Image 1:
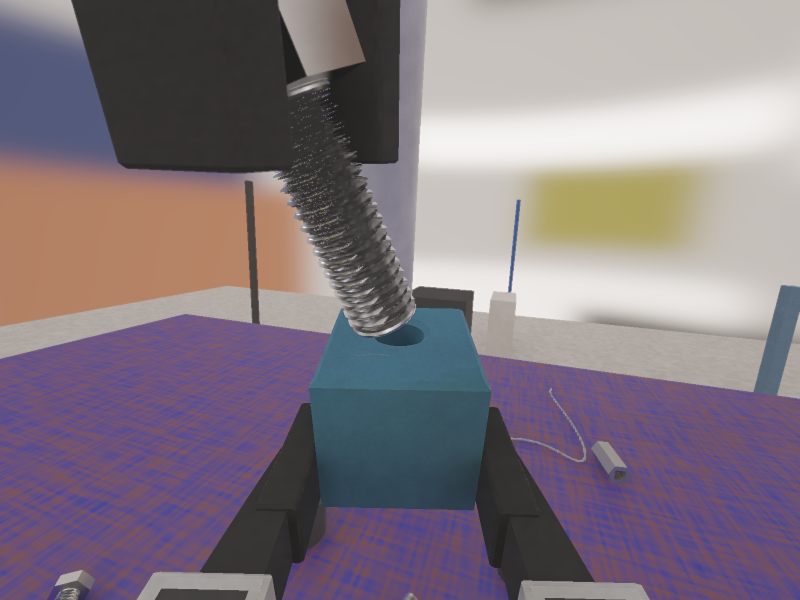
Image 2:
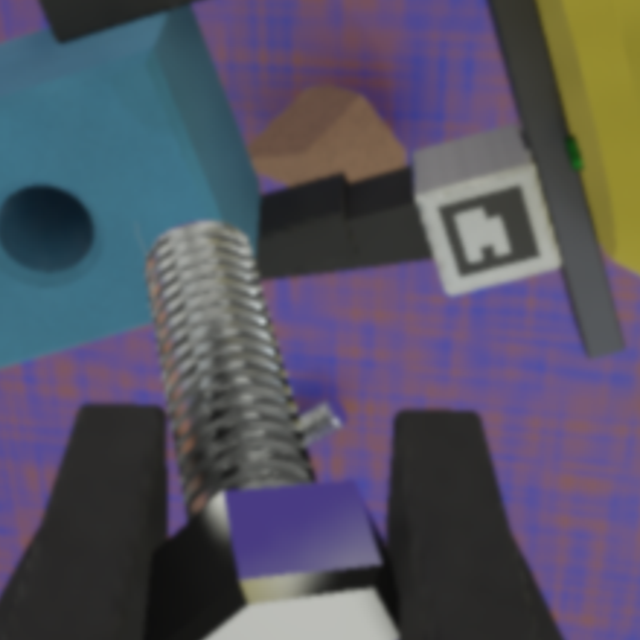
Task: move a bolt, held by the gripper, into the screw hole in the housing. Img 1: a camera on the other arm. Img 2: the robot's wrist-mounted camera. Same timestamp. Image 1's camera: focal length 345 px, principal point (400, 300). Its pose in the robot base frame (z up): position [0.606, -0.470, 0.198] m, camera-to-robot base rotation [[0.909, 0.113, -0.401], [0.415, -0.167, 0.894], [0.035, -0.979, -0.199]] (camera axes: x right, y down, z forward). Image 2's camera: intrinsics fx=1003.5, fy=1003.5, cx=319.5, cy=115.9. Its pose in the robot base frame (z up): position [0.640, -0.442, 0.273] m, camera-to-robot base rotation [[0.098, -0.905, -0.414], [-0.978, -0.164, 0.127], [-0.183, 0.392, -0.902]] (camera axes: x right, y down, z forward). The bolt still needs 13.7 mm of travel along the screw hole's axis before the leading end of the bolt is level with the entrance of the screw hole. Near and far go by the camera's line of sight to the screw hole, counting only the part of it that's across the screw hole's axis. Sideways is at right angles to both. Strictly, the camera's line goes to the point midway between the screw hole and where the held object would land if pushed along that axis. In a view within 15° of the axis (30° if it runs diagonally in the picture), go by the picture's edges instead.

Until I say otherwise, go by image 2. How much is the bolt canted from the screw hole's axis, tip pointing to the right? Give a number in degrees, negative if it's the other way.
-19
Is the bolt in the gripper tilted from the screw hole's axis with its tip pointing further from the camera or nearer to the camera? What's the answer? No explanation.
nearer
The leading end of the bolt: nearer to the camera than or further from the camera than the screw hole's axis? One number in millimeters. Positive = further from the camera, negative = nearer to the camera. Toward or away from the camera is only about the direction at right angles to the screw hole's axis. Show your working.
Image 2: tip at (197, 257), screw hole at (42, 234)
Image 1: tip at (384, 316), screw hole at (399, 330)
Let g be the gap along the axis, d the offset away from image 2's camera, and s the offset to the right in image 2
s ≈ 17.5 mm
In image 2 it looks -4.7 mm out along the axis: 0.51 g + 0.85 d - 0.12 s = -4.7
In image 1 it looks 2.2 mm out along the axis: 0.88 g + 0.31 d - 0.36 s = 2.2
Solving: g = 13.6 mm, d = -11.2 mm
Answer: -11.2
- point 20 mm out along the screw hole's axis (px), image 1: (400, 250)
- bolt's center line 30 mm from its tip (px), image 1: (303, 137)
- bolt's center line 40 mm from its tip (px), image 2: (278, 614)
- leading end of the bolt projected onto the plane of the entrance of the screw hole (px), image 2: (207, 203)
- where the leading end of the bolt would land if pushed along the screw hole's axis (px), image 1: (384, 382)
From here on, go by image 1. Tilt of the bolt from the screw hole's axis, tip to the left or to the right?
right
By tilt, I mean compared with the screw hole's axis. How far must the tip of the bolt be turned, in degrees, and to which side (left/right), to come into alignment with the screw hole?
20 degrees, left
